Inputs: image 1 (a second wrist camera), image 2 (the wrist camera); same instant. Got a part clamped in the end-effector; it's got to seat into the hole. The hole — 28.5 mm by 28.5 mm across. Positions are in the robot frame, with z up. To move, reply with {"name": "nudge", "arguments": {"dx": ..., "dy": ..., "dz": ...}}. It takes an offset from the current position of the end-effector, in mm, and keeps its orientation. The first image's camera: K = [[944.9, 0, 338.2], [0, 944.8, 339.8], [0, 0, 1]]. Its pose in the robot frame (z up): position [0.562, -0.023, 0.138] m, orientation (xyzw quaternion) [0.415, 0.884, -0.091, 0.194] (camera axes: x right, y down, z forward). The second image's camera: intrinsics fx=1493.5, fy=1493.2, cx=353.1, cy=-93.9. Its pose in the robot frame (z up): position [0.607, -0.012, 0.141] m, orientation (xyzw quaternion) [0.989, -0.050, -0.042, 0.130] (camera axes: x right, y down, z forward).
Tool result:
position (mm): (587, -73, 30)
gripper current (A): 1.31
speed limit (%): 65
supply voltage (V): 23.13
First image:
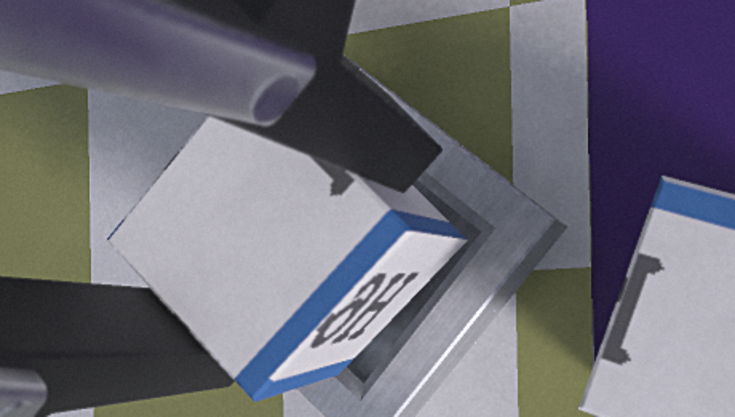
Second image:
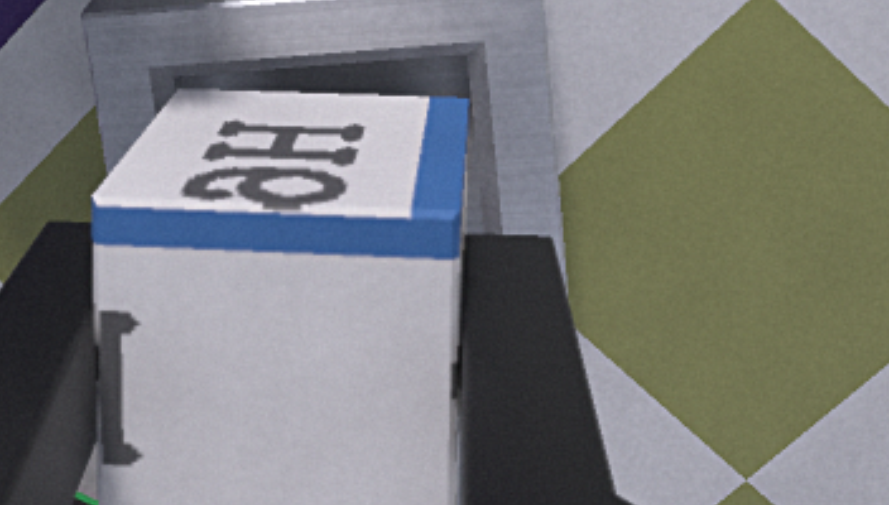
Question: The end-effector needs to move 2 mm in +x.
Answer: {"name": "nudge", "arguments": {"dx": 2, "dy": 0, "dz": 0}}
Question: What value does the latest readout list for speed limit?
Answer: 65%
